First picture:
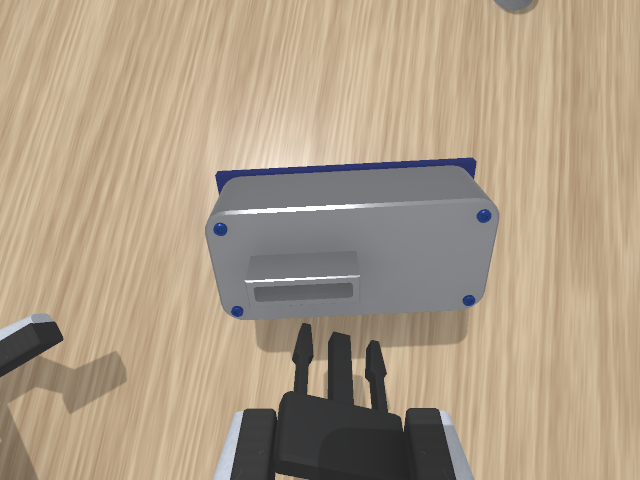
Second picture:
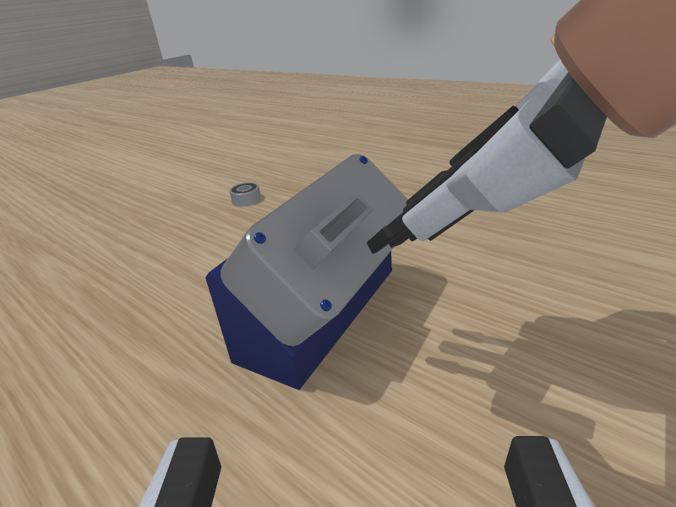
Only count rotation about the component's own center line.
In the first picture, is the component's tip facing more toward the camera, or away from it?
Away
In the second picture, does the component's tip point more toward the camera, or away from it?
Away
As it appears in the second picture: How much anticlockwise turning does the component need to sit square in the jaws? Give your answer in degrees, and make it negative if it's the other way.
20
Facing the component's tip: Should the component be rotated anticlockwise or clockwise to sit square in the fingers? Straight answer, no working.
Clockwise
